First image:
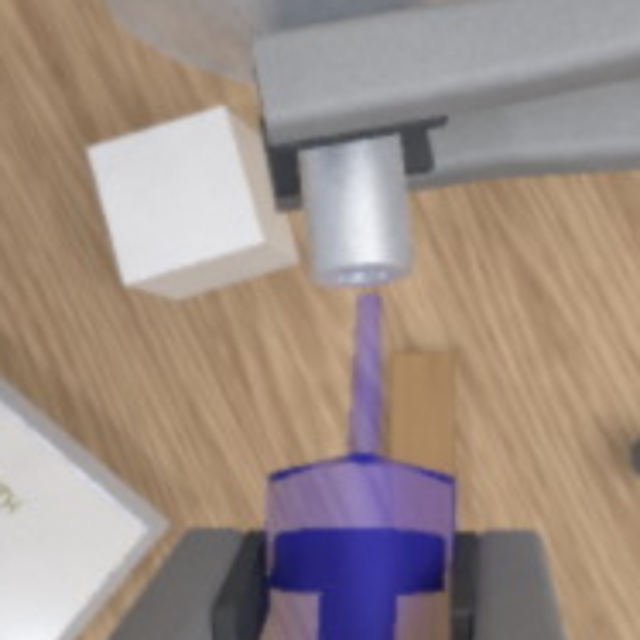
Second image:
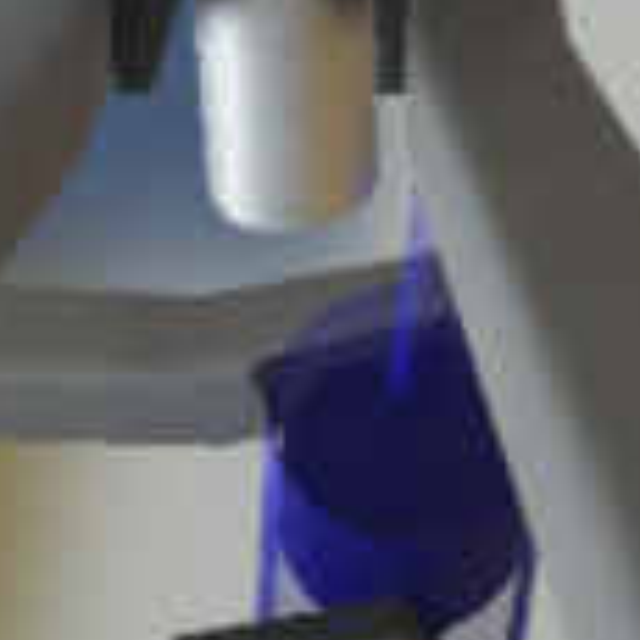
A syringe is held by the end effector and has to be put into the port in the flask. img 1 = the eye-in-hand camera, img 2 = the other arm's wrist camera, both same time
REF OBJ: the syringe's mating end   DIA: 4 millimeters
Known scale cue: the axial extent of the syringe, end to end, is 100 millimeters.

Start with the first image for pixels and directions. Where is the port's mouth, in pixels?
(363, 277)
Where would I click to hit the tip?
(369, 297)
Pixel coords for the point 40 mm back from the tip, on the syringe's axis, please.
(357, 624)
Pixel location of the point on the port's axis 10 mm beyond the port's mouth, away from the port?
(372, 360)
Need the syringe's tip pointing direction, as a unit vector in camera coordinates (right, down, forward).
[0.00, -0.95, 0.31]
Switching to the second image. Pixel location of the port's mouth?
(295, 177)
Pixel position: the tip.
(436, 190)
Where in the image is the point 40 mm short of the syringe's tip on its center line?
(399, 542)
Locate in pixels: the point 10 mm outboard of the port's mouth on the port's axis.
(301, 288)
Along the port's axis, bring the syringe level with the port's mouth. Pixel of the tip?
(436, 185)
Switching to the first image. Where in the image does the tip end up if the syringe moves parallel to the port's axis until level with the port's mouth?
(369, 293)
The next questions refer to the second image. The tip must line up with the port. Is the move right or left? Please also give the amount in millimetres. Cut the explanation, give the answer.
Left, 10 mm
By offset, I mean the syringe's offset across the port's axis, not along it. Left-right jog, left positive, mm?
10 mm
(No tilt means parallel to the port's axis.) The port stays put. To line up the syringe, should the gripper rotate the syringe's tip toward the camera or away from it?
Rotate the tip 8.9° away from the camera.
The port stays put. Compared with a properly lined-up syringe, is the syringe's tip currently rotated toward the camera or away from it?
The tip is rotated 8.9° toward the camera.
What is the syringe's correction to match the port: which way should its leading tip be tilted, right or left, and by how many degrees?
Left, 5.3 degrees
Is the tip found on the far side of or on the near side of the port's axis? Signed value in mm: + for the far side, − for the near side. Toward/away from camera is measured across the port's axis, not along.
-2
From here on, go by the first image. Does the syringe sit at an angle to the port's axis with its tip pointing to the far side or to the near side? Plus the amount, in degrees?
Far side, 6.7°
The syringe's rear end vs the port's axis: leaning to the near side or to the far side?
Near side
